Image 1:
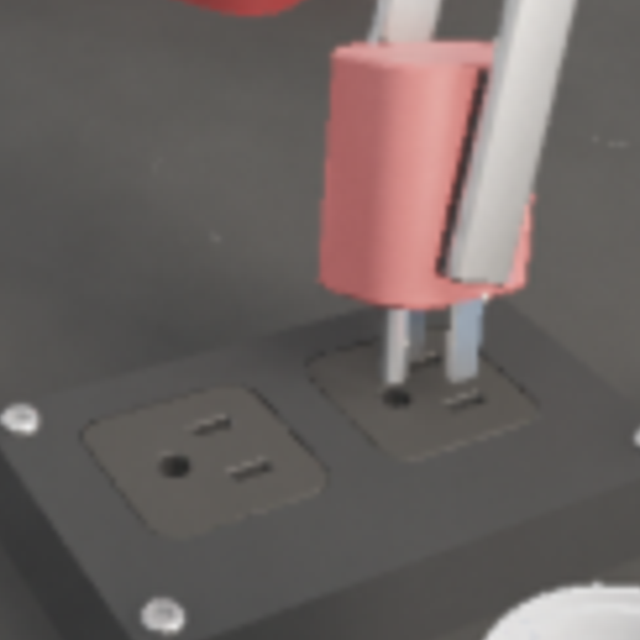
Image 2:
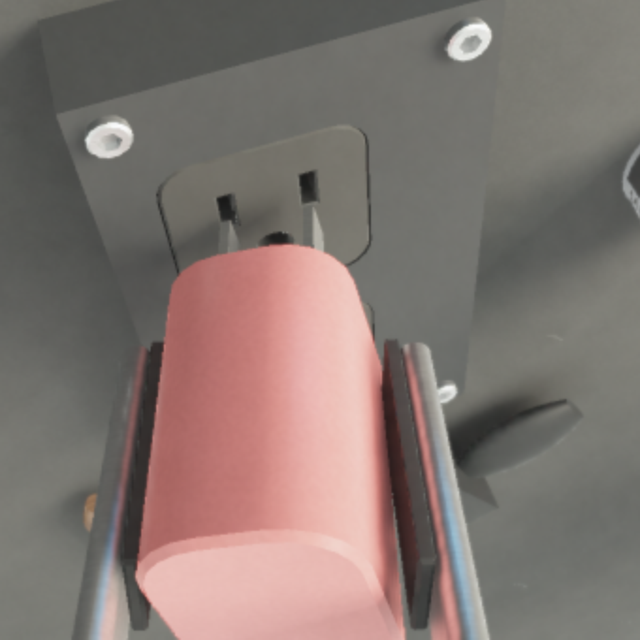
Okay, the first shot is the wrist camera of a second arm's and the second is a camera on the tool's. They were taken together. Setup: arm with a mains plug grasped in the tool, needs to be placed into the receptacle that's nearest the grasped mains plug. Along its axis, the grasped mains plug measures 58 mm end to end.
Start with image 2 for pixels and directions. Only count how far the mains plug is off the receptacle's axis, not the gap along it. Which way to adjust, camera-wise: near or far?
Near.
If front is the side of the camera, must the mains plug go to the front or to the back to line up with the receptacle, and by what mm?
To the front, 2 mm.
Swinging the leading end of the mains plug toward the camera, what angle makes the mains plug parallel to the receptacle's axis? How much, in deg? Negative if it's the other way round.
10
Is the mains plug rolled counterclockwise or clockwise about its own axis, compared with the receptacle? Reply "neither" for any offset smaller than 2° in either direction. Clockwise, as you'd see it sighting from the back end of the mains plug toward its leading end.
counterclockwise
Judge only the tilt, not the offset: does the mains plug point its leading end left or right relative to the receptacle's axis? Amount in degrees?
right, 15°
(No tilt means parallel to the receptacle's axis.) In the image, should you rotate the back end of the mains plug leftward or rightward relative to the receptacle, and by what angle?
Rightward, 15°
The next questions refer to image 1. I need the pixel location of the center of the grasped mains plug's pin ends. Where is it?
(414, 374)
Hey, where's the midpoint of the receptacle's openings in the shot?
(420, 388)
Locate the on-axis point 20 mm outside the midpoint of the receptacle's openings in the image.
(437, 295)
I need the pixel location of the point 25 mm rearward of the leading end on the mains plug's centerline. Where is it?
(424, 237)
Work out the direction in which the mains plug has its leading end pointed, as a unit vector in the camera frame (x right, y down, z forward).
[-0.05, 0.98, 0.20]
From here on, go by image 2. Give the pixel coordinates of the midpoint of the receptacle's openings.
(271, 222)
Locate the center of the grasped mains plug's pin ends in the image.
(280, 249)
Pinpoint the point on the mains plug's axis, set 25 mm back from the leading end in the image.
(279, 382)
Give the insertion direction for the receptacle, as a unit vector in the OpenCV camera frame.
[-0.26, -0.71, 0.65]
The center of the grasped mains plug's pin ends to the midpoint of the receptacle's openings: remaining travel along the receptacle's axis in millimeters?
4 mm
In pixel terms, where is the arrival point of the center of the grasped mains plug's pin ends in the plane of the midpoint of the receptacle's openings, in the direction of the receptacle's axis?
(273, 231)
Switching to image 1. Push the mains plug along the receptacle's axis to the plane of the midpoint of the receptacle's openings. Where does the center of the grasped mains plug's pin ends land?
(411, 392)
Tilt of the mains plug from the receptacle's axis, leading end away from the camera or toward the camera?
toward
